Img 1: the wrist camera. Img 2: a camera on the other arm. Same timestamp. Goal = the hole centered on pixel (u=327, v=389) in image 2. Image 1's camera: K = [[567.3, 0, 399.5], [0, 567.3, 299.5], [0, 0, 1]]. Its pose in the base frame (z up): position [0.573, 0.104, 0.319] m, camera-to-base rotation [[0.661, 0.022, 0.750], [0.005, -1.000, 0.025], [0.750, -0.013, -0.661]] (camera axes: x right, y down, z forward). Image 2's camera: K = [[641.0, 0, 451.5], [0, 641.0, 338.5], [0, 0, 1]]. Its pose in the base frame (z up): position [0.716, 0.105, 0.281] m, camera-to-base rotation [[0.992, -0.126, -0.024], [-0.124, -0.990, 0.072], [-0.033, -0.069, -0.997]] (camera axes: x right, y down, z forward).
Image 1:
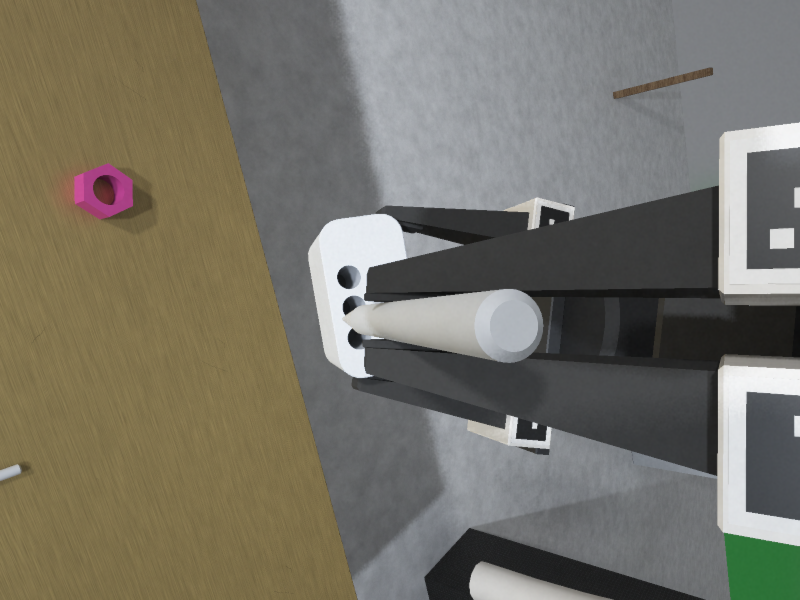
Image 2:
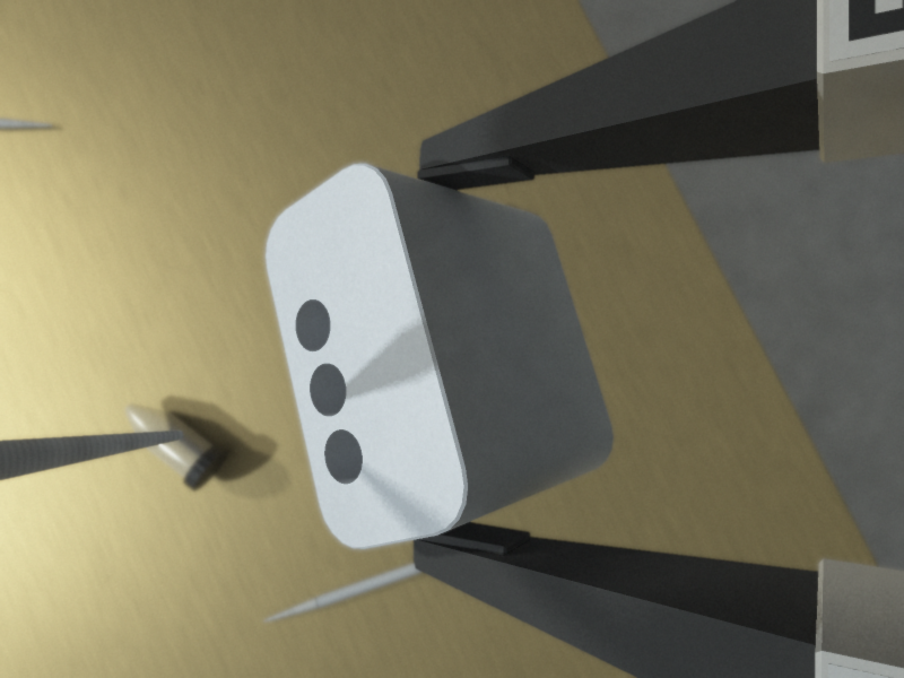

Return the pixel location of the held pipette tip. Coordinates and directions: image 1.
[344, 318]

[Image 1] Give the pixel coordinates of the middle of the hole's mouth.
[354, 307]

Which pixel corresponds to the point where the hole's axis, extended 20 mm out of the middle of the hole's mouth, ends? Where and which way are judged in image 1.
[365, 306]

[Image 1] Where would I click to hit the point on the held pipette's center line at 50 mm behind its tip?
[378, 320]

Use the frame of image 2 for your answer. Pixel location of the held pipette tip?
[180, 434]

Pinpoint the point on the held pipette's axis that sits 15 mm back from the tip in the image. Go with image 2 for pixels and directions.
[43, 454]

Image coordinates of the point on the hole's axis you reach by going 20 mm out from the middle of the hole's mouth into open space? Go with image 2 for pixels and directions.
[196, 402]

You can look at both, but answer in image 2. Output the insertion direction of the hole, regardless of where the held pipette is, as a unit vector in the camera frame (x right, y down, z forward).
[0.60, -0.01, 0.80]

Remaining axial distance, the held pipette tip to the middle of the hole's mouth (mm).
19.0 mm

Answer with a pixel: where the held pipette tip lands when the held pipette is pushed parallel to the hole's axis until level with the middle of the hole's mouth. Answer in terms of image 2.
[303, 417]

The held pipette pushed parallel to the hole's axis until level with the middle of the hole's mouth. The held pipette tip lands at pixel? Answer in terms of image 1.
[335, 318]

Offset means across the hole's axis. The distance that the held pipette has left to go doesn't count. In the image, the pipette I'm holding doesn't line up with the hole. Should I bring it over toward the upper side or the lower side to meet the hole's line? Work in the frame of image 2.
upper

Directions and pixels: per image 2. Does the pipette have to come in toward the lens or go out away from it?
in

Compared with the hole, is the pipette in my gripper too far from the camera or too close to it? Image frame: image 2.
It's too far from the camera.

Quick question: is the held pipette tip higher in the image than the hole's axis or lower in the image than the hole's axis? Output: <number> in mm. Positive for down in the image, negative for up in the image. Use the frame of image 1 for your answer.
3.5

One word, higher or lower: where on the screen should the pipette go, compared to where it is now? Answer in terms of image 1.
higher

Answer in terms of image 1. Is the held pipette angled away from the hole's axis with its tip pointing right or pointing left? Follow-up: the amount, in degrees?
Right, 1 deg

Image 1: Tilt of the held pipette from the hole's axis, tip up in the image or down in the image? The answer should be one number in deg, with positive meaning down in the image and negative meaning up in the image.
0
